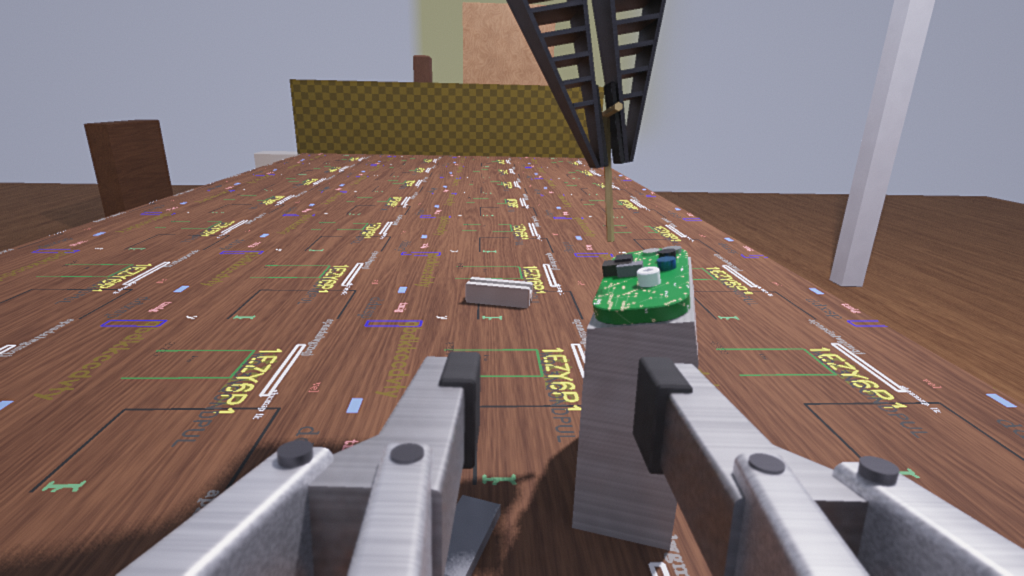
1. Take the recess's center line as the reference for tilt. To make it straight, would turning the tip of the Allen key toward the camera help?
No
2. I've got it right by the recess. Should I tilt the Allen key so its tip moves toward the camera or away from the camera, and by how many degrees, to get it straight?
Tip away from the camera, 8°
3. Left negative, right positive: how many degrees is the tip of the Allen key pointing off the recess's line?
-5°
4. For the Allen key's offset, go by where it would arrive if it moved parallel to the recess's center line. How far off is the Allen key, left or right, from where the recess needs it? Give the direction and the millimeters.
11.9 mm left
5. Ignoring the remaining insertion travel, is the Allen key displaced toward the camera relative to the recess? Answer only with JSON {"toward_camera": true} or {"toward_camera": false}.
{"toward_camera": false}
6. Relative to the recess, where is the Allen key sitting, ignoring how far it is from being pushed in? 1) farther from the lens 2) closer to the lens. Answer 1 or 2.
1
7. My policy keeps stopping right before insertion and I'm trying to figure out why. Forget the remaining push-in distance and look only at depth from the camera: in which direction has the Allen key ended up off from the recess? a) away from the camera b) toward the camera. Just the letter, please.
a
